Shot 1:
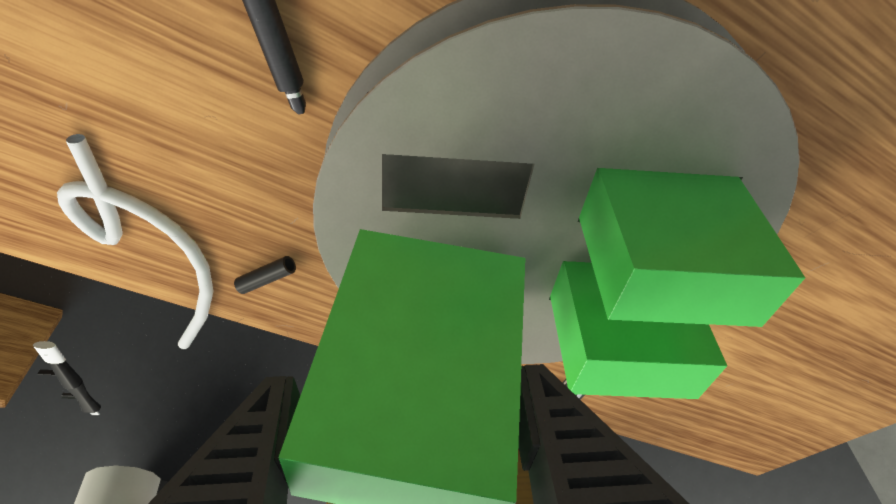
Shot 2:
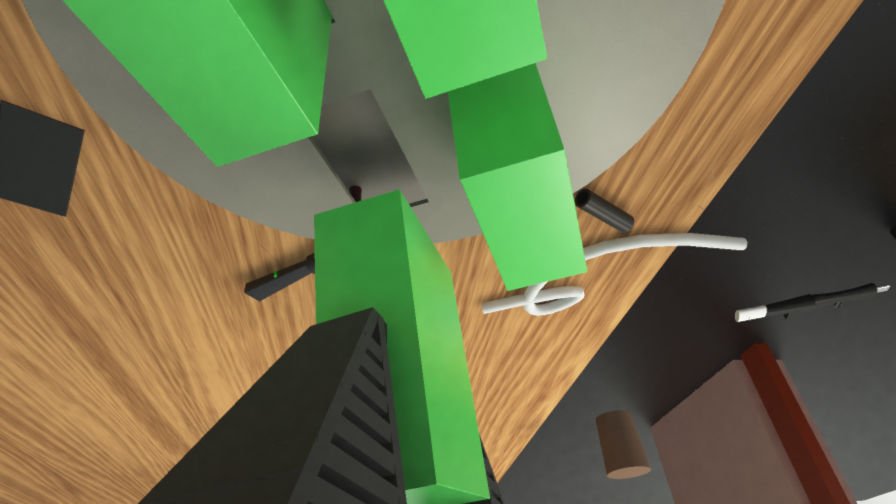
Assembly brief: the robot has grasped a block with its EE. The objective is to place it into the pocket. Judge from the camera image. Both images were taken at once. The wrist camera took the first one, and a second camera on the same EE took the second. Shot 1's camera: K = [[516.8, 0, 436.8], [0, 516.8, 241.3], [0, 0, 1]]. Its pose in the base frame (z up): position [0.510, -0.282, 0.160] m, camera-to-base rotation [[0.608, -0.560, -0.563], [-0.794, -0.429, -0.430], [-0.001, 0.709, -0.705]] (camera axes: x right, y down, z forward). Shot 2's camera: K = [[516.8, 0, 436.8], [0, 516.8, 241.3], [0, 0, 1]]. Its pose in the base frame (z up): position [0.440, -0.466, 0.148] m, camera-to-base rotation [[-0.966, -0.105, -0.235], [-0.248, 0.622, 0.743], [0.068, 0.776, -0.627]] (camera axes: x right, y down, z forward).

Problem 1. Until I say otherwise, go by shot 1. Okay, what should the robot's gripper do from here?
Swing the block's rear end 8° to the right, pivoting on its leading end. Move the block 6 mm to the right and 5 mm nearer to the camera. Then slide it straight in.
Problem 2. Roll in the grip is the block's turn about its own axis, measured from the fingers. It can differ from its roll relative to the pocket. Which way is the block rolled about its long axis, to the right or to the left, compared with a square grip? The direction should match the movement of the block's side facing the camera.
Right
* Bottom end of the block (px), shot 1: (438, 268)
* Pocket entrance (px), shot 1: (455, 188)
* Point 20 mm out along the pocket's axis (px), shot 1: (456, 229)
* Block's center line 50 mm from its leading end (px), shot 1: (407, 428)
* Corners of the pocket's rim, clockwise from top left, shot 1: (381, 153), (534, 163), (520, 218), (381, 210)
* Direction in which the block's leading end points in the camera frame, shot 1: [0.14, -0.71, 0.69]
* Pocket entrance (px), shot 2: (367, 162)
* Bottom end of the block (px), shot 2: (390, 246)
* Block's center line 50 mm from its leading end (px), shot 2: (410, 427)
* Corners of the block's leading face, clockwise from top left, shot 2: (314, 214), (399, 188), (451, 271), (384, 289)
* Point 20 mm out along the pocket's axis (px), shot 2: (366, 209)
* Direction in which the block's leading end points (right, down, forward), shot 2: [-0.14, -0.84, 0.52]
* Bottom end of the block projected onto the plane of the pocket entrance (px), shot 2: (389, 169)
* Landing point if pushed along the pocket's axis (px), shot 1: (438, 199)
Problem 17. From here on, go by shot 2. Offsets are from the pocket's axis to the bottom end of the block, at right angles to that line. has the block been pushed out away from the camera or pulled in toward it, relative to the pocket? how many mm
pushed out away from the camera, 3 mm
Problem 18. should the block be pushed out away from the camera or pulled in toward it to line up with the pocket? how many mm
pulled in toward the camera, 3 mm
